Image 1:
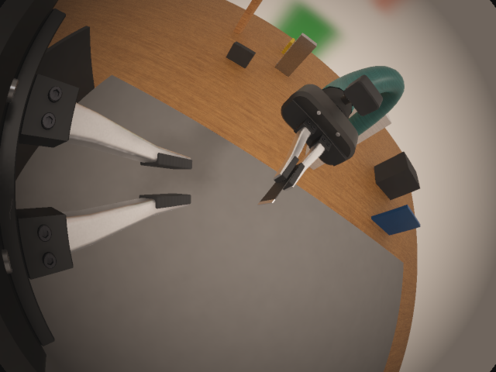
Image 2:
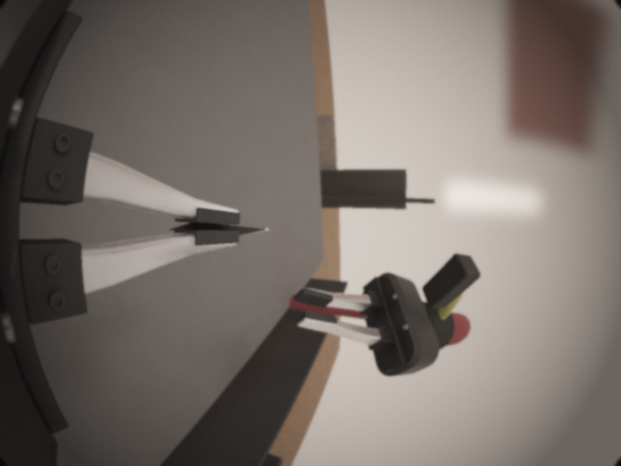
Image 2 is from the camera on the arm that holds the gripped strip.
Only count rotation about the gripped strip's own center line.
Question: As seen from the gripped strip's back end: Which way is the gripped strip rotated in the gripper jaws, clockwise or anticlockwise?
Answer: Anticlockwise
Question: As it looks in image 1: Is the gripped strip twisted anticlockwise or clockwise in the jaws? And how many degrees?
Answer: Clockwise, 12.7°
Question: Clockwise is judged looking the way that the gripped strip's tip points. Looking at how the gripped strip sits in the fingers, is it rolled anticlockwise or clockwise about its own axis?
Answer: Anticlockwise
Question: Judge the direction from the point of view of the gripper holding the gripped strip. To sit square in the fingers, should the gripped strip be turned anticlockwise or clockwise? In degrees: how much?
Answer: Clockwise, 12.7°
